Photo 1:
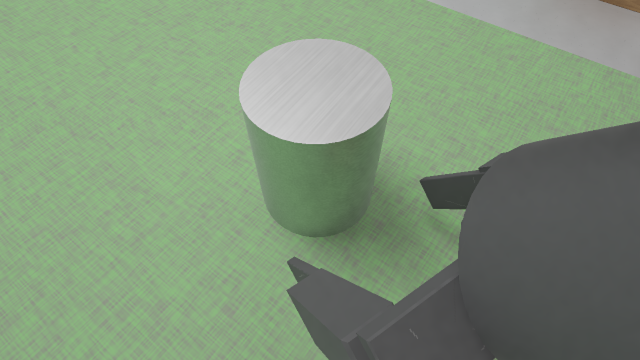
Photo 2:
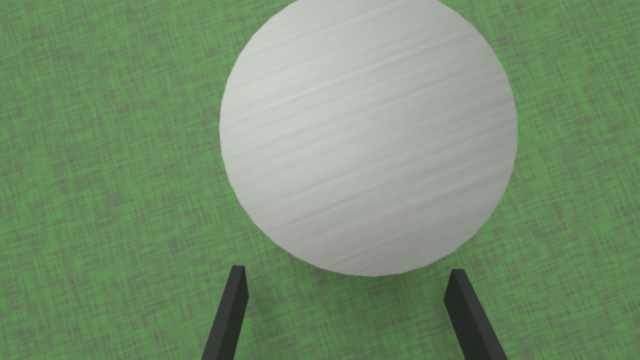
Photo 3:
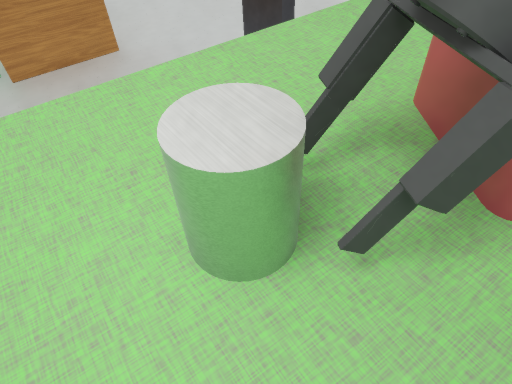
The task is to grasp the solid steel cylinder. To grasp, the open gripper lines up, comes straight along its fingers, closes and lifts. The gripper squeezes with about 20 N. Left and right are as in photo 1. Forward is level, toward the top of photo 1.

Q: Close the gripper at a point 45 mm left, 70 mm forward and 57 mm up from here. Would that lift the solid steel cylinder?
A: No.
